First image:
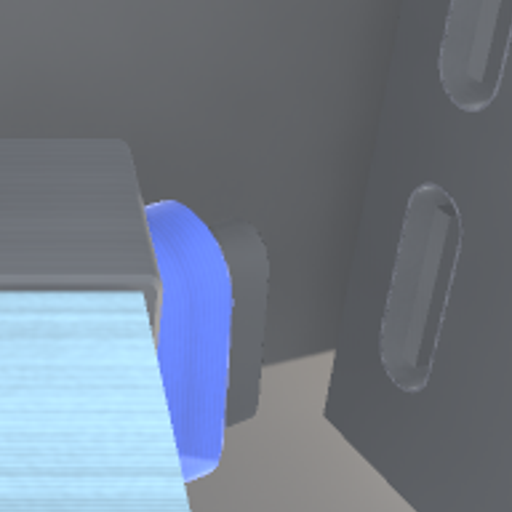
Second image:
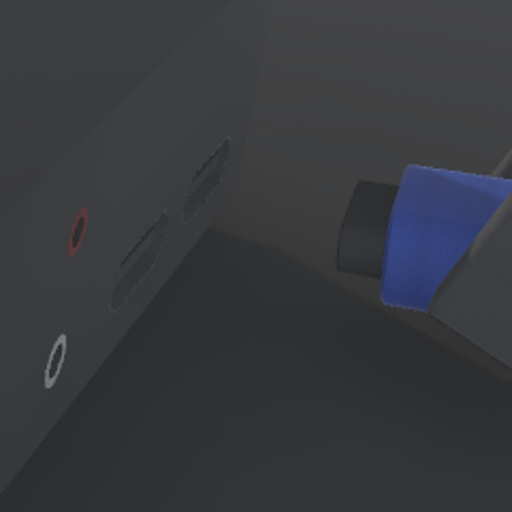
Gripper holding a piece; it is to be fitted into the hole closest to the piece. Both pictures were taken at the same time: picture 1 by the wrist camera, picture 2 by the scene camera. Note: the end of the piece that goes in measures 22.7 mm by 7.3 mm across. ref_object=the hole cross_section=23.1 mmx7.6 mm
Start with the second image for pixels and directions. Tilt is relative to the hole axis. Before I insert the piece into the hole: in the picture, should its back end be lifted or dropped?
Dropped
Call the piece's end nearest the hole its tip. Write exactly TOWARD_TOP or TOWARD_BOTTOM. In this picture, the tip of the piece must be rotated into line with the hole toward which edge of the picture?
TOWARD_TOP
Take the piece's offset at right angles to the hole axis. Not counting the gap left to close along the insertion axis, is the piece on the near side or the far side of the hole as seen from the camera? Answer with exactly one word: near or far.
near
